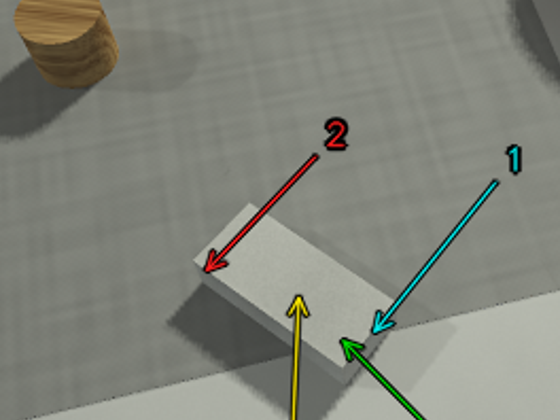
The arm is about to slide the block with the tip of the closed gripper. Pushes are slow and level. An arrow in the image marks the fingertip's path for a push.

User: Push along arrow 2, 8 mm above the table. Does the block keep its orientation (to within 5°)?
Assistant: No.
